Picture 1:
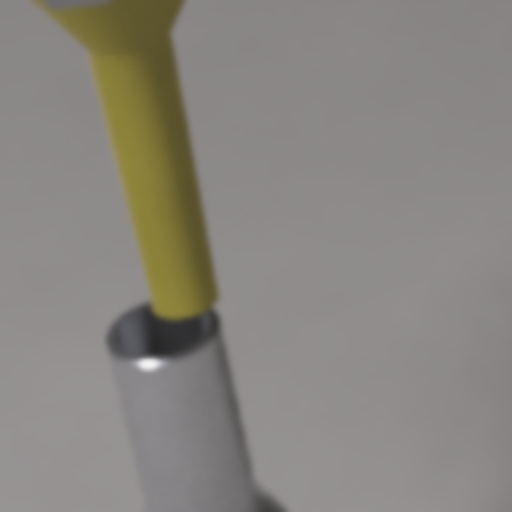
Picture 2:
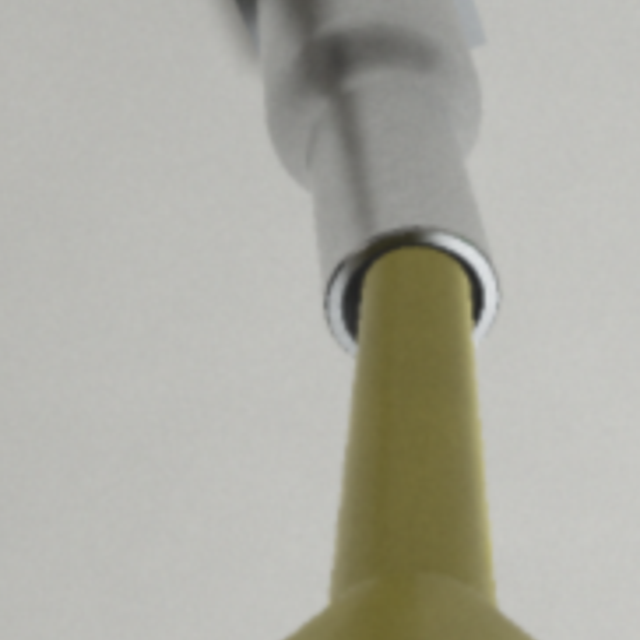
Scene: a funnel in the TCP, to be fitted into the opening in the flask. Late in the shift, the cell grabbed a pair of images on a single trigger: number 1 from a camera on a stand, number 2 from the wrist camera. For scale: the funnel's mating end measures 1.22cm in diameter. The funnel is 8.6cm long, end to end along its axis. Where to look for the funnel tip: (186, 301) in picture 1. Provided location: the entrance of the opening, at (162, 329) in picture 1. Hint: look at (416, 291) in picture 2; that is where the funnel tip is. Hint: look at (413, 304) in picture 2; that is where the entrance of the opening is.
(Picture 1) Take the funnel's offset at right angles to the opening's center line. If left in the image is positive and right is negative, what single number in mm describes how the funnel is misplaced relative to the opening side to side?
-4.2 mm
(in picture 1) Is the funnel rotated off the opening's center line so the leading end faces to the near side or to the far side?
Near side
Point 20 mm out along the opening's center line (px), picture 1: (135, 213)
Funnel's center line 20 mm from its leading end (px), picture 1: (158, 176)
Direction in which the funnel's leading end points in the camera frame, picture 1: [0.15, 0.84, 0.51]
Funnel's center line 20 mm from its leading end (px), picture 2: (414, 433)
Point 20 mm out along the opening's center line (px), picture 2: (439, 436)
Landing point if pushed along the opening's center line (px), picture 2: (411, 267)
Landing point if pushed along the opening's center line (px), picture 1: (191, 325)
